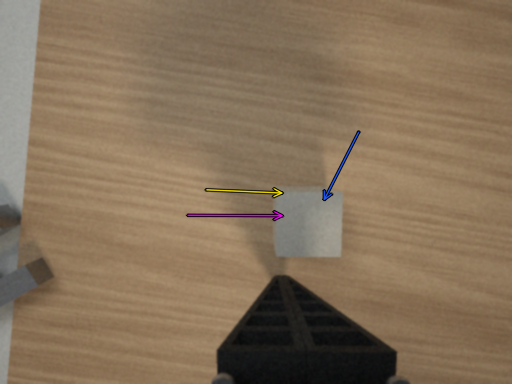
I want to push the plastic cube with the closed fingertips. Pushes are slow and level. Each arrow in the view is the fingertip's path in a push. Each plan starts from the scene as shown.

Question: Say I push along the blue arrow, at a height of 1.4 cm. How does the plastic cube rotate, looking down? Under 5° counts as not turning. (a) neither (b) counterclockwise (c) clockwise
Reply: c

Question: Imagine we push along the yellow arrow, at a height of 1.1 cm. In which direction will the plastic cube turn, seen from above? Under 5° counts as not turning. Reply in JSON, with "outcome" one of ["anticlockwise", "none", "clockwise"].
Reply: {"outcome": "clockwise"}
